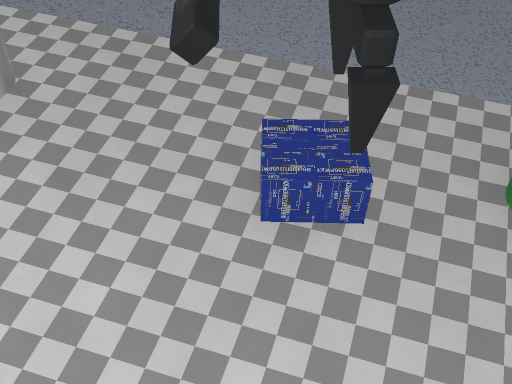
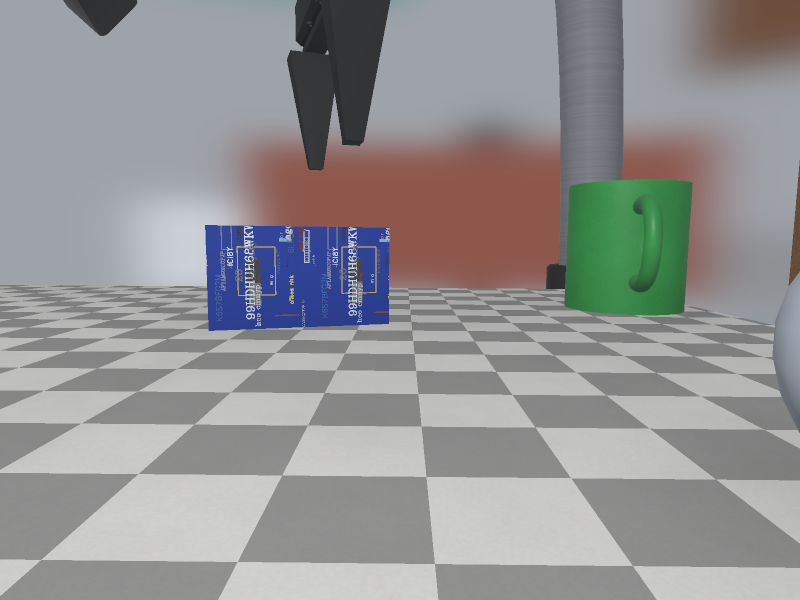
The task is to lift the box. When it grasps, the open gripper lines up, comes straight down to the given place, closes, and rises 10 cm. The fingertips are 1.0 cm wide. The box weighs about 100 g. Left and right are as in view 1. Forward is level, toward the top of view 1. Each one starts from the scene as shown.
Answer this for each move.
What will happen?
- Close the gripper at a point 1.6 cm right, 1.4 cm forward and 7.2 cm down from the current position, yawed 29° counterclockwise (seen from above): It slips out as the fingers close.
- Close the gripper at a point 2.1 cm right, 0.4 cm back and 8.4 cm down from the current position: It's held firmly, and lifts cleanly.
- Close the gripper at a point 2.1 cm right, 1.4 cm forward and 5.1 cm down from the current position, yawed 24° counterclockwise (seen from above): A finger catches its edge, and pushes it aside.
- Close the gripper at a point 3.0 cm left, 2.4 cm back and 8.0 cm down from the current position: A finger hits the box on the way in.
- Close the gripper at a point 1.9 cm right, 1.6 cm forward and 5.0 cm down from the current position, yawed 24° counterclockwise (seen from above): It slips out as the fingers close.
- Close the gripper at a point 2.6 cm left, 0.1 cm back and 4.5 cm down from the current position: It's held firmly, and lifts cleanly.
